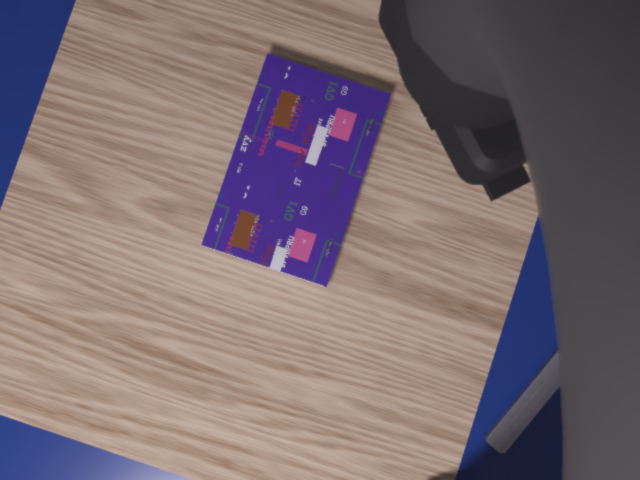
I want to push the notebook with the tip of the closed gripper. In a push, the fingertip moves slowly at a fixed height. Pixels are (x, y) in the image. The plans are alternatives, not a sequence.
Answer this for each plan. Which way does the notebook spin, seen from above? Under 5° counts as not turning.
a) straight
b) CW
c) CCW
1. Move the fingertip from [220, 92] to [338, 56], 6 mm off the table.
b
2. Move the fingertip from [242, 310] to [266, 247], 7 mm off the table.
a
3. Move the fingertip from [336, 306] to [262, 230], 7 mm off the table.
b
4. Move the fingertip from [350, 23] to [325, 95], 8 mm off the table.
a
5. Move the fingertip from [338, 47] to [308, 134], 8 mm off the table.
a
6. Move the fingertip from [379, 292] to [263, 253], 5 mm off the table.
b
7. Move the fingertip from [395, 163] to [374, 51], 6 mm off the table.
c
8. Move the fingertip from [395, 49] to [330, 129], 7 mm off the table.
a
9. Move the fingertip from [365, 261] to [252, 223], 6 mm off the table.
b
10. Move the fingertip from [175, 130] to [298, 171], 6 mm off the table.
a
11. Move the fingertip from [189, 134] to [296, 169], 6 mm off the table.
a
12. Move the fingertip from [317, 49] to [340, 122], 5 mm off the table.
b
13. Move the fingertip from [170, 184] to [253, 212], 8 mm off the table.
c
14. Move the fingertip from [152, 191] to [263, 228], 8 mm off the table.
c
